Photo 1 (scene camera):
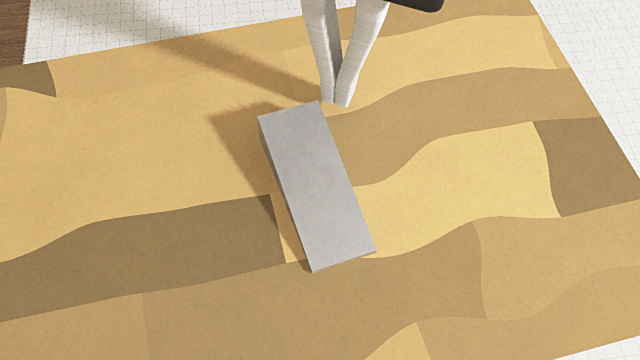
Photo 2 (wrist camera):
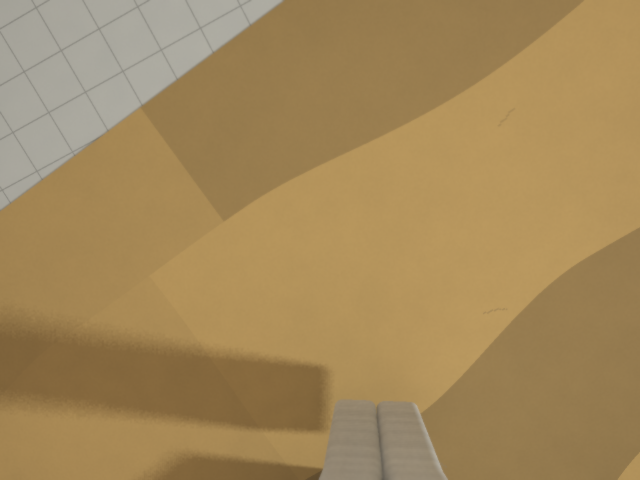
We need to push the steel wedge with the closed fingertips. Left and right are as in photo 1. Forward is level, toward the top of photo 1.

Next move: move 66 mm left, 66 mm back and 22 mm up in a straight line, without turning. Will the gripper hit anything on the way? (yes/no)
yes
